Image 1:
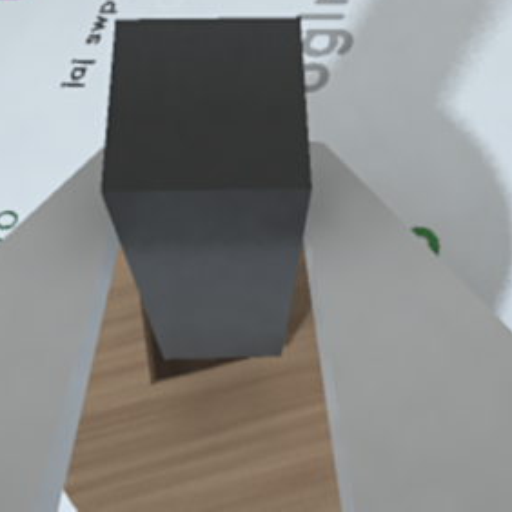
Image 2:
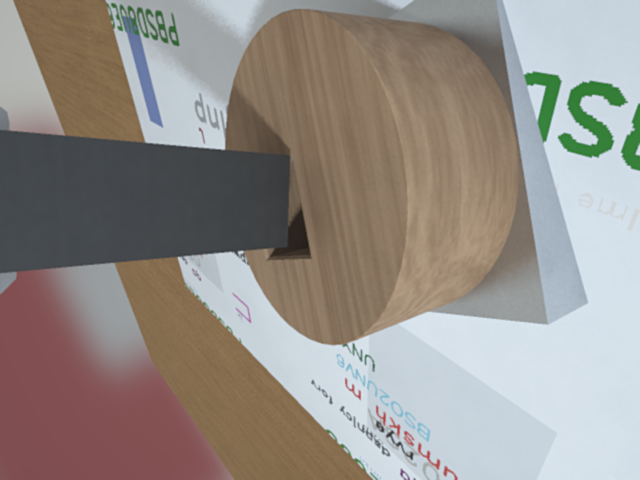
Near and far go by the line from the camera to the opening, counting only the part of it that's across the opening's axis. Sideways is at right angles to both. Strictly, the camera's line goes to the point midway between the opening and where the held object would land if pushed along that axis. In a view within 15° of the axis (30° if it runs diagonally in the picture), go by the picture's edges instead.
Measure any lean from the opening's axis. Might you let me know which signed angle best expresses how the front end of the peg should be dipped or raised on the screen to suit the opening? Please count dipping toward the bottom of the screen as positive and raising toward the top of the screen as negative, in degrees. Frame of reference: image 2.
-7°

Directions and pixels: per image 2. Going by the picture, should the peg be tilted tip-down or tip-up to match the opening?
tip-up

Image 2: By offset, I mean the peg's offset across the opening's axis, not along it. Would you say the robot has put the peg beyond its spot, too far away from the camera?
No

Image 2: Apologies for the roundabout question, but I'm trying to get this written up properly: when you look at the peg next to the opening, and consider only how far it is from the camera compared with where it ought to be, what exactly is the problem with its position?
It's too close to the camera

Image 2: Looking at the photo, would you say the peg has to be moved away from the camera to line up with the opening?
Yes

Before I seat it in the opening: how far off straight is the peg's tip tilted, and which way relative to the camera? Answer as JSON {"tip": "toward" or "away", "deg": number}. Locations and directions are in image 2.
{"tip": "away", "deg": 9}

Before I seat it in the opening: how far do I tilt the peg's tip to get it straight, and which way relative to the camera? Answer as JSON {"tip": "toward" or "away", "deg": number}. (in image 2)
{"tip": "toward", "deg": 9}

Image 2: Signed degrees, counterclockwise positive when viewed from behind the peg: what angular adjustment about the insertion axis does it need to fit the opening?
+12

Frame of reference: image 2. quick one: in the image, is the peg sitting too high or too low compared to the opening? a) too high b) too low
a

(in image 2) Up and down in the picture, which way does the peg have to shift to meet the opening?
Down
